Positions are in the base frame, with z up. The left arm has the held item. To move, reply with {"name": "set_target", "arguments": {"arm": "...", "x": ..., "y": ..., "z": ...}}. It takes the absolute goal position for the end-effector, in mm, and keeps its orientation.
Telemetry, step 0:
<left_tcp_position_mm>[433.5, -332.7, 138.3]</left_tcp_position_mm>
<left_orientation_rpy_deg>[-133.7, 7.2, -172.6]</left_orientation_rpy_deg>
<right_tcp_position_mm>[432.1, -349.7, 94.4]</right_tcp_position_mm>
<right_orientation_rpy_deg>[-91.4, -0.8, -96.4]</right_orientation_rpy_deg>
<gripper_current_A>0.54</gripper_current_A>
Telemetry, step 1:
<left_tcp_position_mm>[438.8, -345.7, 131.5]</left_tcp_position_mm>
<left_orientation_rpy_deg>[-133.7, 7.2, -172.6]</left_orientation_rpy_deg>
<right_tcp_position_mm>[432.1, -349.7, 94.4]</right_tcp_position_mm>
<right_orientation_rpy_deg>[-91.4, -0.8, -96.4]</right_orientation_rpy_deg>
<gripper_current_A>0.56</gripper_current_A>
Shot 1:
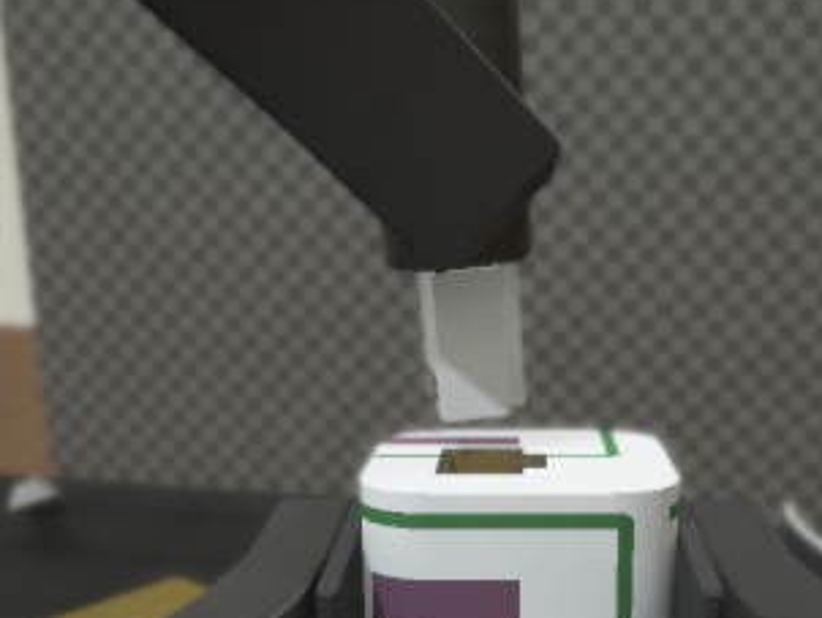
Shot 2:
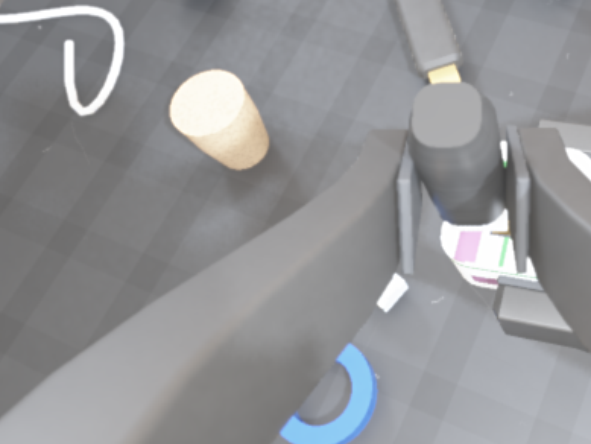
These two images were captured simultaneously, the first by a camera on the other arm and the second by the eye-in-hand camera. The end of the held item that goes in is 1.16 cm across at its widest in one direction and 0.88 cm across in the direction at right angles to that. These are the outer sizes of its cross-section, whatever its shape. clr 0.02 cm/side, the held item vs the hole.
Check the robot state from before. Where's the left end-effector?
[438.8, -345.7, 131.5]
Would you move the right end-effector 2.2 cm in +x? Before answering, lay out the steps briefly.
Now at [432.1, -349.7, 94.4]
Move by [22.0, 0.0, 0.0]
x: 432.1 + 22.0 = 454.1
y: -349.7 + 0.0 = -349.7
z: 94.4 + 0.0 = 94.4
Answer: {"name": "set_target", "arguments": {"arm": "right", "x": 454.1, "y": -349.7, "z": 94.4}}
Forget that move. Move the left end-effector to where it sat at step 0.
{"name": "set_target", "arguments": {"arm": "left", "x": 433.5, "y": -332.7, "z": 138.3}}
